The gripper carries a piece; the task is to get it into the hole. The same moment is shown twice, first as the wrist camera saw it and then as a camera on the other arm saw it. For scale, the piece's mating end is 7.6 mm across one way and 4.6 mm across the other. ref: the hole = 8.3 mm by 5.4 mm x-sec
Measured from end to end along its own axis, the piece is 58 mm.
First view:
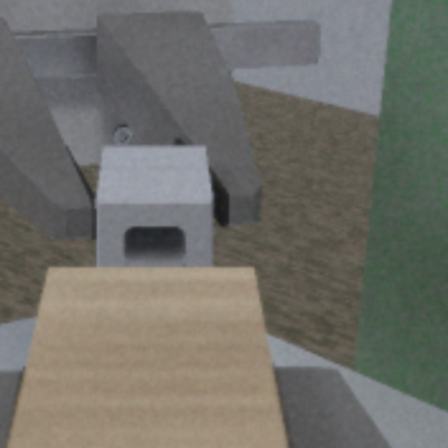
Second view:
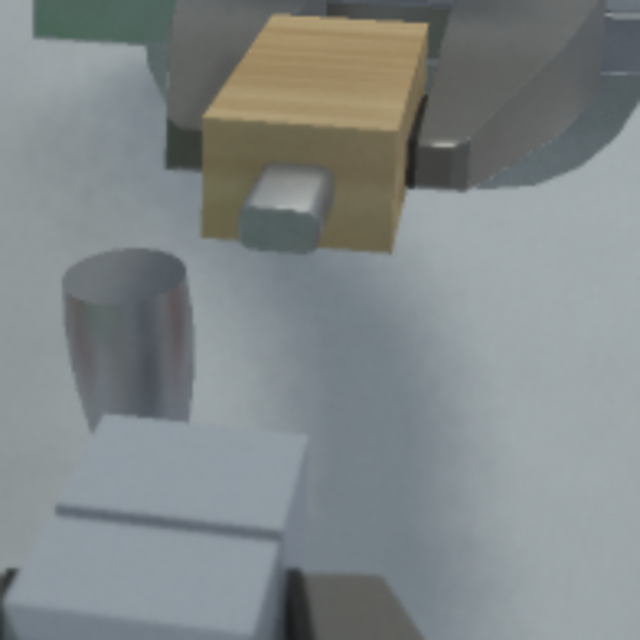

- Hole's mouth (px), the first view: [154, 245]
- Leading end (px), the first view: [152, 280]
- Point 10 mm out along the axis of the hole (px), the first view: [154, 273]
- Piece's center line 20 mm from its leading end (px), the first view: [150, 364]
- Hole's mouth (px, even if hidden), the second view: [205, 496]
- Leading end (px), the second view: [277, 230]
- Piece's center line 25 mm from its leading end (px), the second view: [313, 148]
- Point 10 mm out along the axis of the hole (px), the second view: [228, 434]
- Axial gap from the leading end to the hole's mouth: 34 mm
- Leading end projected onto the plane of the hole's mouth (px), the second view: [210, 391]
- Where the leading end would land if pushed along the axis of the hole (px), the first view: [152, 181]

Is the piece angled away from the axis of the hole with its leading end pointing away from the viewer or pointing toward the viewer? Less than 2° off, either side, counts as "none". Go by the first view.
none

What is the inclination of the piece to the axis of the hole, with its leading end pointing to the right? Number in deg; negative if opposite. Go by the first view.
0

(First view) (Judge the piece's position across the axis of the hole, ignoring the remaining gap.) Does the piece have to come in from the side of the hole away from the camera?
No

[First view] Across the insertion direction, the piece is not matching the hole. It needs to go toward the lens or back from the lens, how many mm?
Back from the lens, 9 mm.
